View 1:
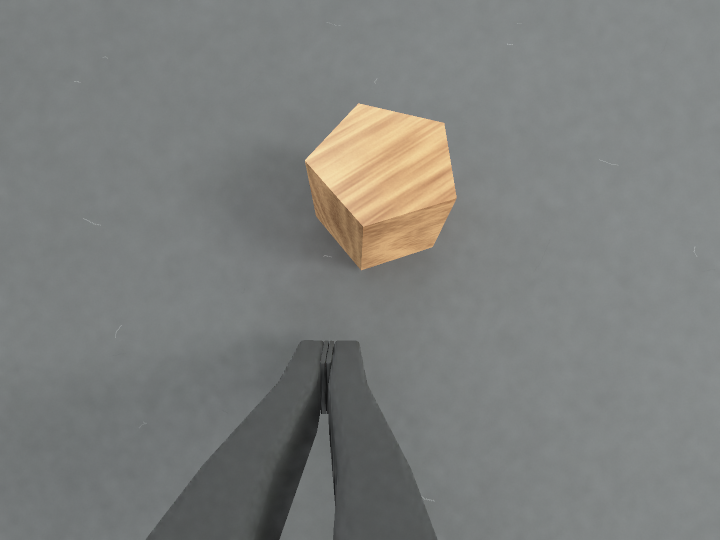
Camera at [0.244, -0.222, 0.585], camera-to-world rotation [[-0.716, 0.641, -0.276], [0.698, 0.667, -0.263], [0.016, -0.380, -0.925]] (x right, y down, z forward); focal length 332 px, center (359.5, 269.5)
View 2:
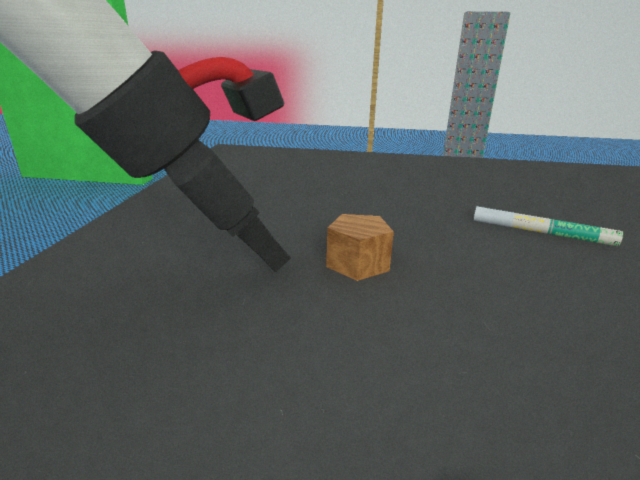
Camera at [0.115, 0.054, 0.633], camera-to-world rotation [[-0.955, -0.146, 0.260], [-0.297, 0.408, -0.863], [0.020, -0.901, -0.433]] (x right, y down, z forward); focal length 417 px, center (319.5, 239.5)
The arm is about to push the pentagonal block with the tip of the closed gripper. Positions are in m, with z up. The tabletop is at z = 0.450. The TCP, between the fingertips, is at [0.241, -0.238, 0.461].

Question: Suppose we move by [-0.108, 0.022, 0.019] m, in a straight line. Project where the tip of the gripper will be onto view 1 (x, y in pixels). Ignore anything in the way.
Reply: [576, 195]

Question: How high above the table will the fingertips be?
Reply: 0.031 m

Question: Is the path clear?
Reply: Yes

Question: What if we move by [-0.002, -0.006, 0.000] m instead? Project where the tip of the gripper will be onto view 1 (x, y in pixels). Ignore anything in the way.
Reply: [322, 348]
